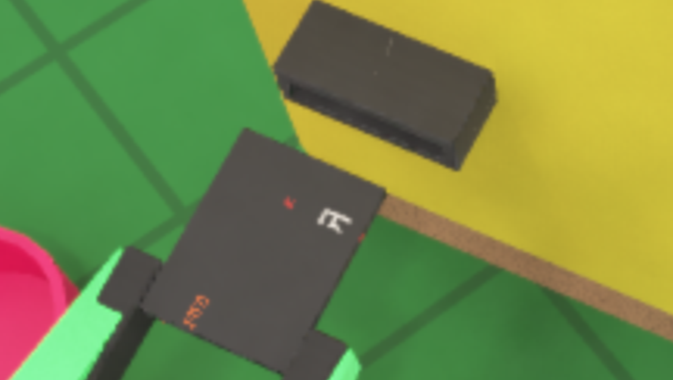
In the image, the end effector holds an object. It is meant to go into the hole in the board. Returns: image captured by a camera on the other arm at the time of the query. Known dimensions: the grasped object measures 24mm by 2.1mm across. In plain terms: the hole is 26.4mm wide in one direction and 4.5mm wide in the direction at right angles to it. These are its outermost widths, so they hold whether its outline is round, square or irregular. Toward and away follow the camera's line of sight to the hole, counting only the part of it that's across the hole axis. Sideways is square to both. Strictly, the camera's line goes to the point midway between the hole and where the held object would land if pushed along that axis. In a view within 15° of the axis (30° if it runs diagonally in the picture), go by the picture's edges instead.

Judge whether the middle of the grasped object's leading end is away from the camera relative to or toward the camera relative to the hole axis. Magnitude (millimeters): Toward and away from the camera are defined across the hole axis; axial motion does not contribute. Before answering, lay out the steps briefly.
Leading end at (316, 159), hole at (365, 121)
Gap along the axis ≈ 10.4 mm
Pushed straight in, it lands at (348, 103)
Its miss has a component of 6.3 px toward the camera
Scale that way ≈ 2.44 px/mm
Offset = 6.3 / 2.44 = 2.6 mm
Answer: toward, 2.6 mm

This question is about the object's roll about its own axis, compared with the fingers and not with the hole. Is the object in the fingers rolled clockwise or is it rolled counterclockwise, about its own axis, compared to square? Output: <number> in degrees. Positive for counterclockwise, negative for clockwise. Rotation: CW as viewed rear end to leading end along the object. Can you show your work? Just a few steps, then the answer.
Across its leading end, its midline runs from (245, 129) to (387, 190)
Square in the fingers, that would run from (245, 129) to (387, 190)
So it's rolled about 0°
Answer: 0

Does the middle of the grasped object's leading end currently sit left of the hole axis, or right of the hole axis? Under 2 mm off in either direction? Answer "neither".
left

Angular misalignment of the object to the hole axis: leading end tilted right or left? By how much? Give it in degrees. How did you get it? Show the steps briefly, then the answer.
Leading end at (316, 159)
30 mm back along its center line: (219, 331)
If it were straight, that would be at (217, 328)
The difference has a component of 3.0 px right
At about 7.11 px/mm, that's 3.0 / 7.11 = 0.4 mm
Its rear end leans asin(0.4 / 30) = 1° that way, so its leading end points left
Answer: left, 1°

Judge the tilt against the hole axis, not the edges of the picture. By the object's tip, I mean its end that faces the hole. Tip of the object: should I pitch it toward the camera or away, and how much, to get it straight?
Away, 2°

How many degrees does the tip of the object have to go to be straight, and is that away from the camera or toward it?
2°, away from the camera

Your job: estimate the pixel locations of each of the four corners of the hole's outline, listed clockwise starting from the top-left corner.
(286, 82), (440, 146), (443, 160), (292, 96)

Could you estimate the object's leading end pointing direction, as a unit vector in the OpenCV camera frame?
[0.42, -0.87, 0.24]
